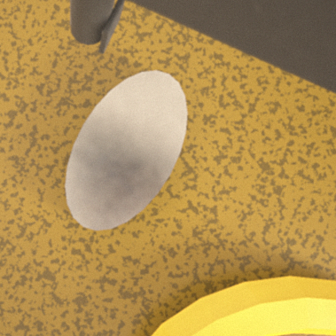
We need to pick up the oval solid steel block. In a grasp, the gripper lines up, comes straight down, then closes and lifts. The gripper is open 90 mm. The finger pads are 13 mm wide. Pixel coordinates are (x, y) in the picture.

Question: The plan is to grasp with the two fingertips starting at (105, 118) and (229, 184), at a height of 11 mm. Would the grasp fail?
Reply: Yes
